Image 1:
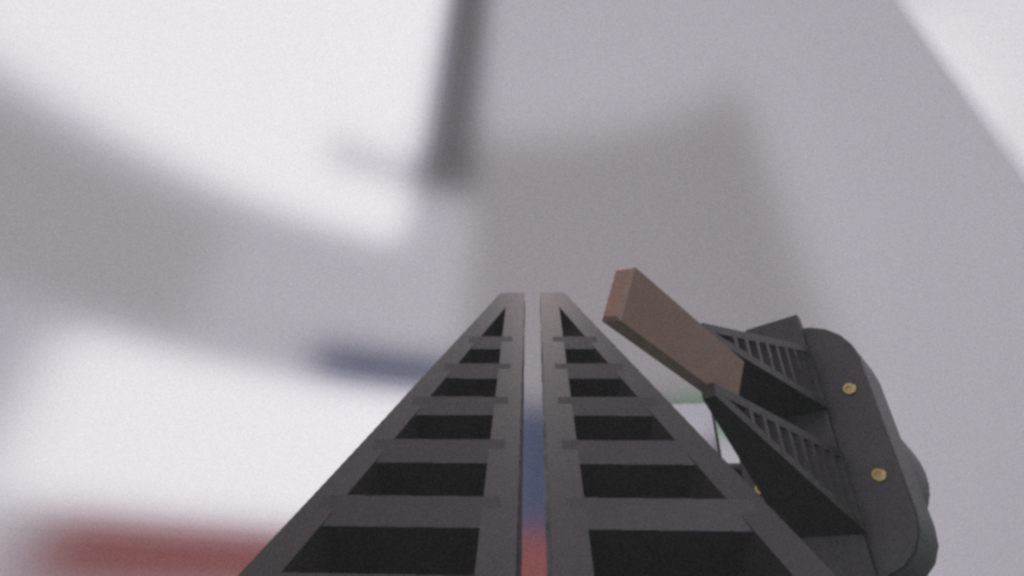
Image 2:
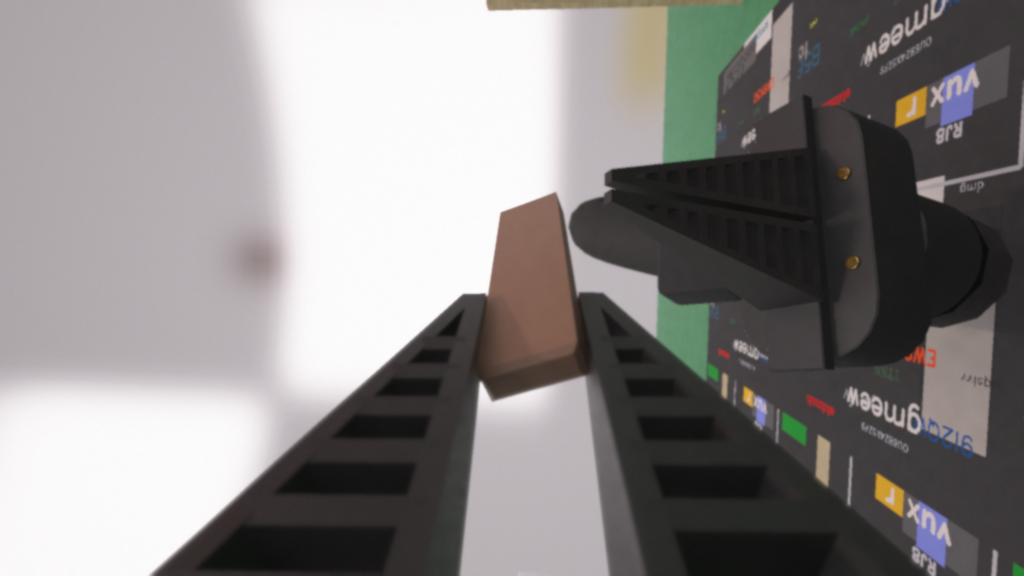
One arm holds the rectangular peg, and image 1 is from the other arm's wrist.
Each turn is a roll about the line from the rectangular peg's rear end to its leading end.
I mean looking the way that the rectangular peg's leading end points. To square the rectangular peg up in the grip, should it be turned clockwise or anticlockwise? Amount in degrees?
Clockwise, 20°
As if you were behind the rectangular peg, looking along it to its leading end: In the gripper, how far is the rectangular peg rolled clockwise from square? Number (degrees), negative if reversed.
-20
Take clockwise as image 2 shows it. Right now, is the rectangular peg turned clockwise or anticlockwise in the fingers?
Anticlockwise
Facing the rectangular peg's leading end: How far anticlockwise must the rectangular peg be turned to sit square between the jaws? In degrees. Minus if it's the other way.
+20
